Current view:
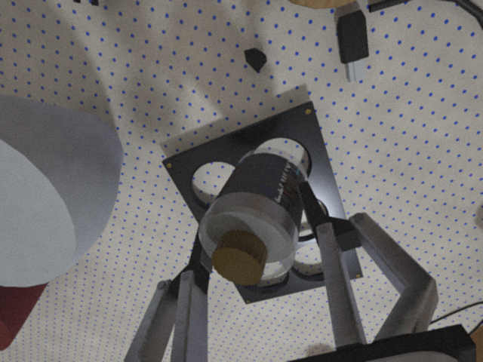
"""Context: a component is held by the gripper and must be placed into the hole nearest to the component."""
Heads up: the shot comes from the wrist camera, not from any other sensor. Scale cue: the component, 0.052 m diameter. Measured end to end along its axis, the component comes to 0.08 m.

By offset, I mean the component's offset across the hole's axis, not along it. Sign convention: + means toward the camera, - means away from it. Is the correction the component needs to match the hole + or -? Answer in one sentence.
The correction is -.

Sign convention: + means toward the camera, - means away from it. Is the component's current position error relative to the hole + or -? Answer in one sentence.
The error is +.

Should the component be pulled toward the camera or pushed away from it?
pushed

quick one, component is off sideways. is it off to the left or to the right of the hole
to the left

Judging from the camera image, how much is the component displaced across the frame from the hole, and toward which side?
8 mm toward the left

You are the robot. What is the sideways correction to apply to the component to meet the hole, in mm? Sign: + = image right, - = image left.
+8 mm

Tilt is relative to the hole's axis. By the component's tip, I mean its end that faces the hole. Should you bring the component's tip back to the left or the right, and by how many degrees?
The left, 15°

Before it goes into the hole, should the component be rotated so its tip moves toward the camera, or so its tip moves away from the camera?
It should be rotated so its tip moves away from the camera.

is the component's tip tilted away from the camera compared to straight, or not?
no

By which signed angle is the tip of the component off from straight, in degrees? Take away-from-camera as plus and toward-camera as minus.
-4°
